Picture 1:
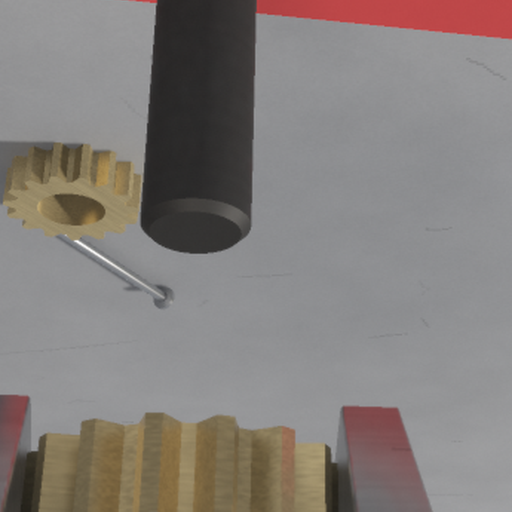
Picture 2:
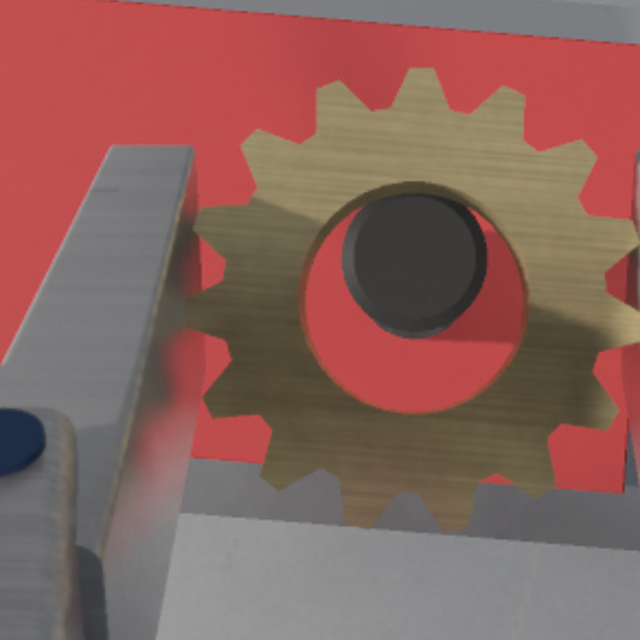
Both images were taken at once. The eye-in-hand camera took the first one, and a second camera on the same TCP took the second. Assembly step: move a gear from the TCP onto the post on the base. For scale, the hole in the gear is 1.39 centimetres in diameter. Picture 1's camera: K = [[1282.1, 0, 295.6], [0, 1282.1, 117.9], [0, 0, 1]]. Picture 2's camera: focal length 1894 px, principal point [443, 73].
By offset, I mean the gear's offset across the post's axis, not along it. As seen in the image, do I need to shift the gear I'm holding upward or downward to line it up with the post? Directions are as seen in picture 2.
upward
